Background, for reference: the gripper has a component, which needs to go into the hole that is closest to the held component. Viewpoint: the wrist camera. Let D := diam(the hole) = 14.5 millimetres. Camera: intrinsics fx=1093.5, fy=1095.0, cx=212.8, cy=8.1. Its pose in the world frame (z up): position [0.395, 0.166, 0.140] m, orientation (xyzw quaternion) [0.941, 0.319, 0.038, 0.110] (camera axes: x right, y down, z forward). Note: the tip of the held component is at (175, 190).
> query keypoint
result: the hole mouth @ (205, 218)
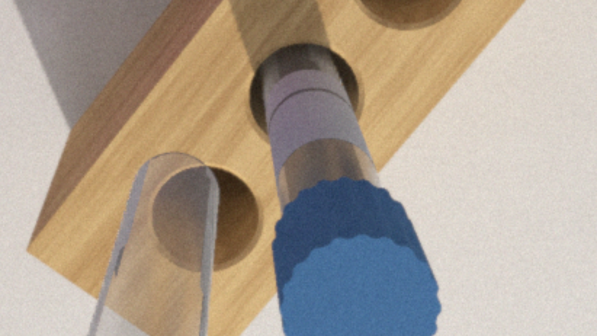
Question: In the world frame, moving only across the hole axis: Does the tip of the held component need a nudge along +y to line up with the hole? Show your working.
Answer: Move right ≈ 3.9 mm, along [0.82, 0.57, 0.00]
Move farther from the camera ≈ 9.3 mm, along [0.57, -0.82, 0.00]
y: 3.9 × 0.57 + 9.3 × -0.82 = -5.4 mm
Answer: no
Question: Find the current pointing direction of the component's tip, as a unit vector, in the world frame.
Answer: [0.04, 0.00, -1.00]
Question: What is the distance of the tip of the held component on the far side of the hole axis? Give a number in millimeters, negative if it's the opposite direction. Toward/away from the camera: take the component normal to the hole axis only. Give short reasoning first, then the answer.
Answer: Tip at (175, 190), hole at (205, 218)
Gap along the axis ≈ 13.0 mm
Pushed straight in, it lands at (178, 152)
Its miss has a component of 65.1 px closer to the camera
Scale that way ≈ 7.02 px/mm
Offset = 65.1 / 7.02 = 9.3 mm
Answer: -9.3
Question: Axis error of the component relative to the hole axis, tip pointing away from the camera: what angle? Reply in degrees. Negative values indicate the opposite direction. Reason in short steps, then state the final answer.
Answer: If it were straight, the component would be seen about 23° from end-on
It's seen about 22° from end-on
Its back end leans 23 - 22 = 1° closer to the camera, so its tip points farther from the camera
Answer: +1
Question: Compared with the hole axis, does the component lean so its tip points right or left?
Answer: right
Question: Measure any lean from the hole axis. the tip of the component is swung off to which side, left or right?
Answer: right
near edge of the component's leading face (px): (177, 153)
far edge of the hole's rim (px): (202, 267)
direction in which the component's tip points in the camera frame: [0.04, -0.21, 0.98]
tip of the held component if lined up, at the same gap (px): (204, 262)
